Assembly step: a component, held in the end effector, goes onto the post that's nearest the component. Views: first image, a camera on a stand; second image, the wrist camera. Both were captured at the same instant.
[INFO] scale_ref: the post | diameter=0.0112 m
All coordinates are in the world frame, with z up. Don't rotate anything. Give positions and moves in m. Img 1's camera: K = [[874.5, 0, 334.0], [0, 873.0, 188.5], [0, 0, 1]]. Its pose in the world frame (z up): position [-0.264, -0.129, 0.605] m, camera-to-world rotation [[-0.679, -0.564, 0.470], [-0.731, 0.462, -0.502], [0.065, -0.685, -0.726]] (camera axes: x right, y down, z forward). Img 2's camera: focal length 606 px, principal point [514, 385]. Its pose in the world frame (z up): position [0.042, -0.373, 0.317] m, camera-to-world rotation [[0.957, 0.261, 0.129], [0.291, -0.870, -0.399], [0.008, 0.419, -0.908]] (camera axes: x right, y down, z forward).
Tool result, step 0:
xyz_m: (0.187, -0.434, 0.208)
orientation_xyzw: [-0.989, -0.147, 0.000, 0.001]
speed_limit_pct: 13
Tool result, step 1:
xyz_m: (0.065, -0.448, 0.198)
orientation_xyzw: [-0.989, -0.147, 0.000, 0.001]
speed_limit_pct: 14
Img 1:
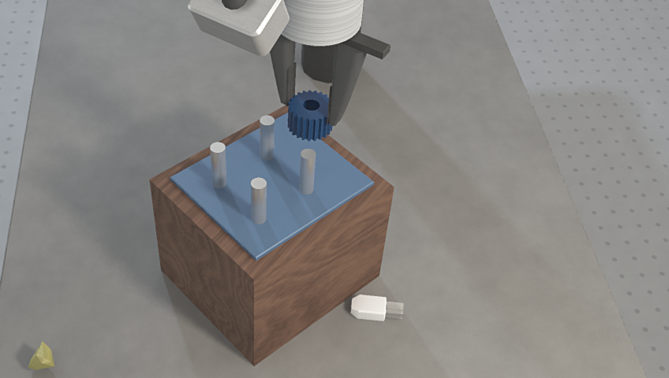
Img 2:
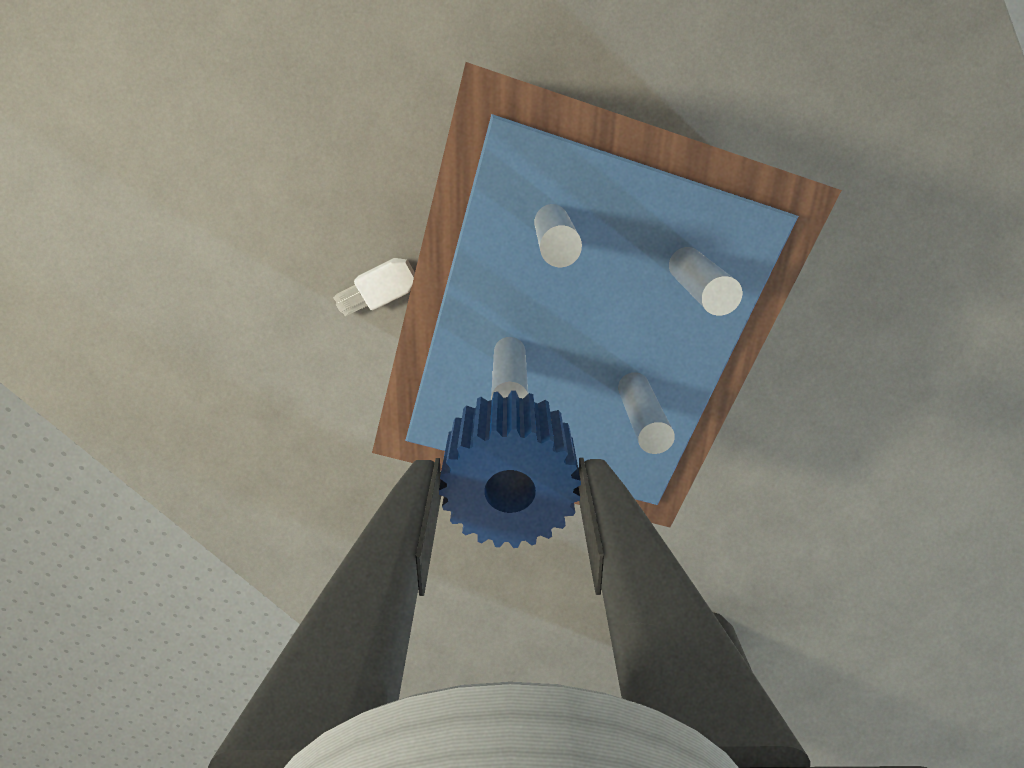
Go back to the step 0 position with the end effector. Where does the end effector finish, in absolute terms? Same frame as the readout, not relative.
(0.187, -0.434, 0.208)

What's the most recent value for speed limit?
14%
